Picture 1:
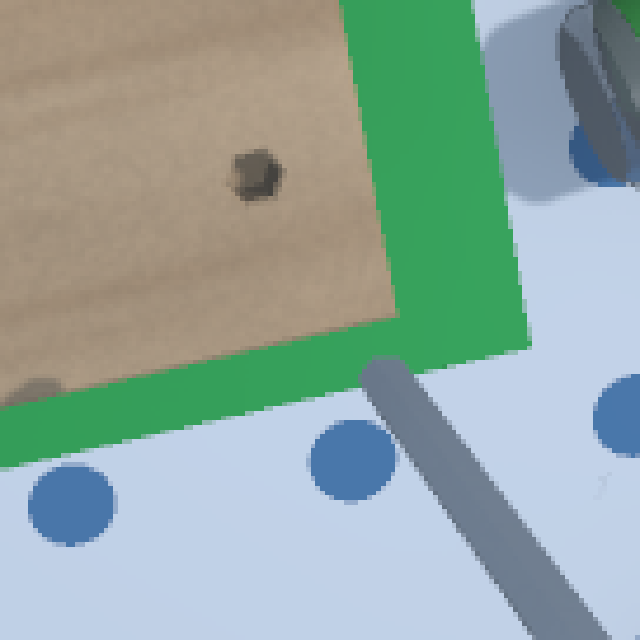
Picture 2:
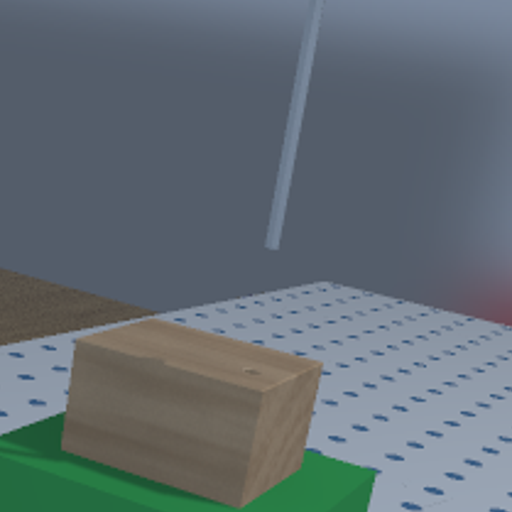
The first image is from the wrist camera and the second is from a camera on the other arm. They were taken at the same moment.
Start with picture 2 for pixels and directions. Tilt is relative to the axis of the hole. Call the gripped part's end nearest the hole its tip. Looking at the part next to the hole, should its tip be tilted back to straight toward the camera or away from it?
Its tip should be tilted back toward the camera.

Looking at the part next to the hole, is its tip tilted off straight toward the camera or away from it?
Its tip is tilted off away from the camera.

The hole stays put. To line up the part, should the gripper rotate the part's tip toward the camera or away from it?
Rotate the tip 3° toward the camera.

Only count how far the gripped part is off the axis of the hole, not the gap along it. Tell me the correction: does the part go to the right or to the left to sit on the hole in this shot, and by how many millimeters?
To the right, 0.9 millimeters

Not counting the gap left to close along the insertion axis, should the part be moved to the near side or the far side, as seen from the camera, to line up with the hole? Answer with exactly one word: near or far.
far

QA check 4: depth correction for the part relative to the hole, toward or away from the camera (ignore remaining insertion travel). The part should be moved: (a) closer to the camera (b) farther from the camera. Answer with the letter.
b

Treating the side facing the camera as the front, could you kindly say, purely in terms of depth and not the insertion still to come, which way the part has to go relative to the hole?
Toward the back
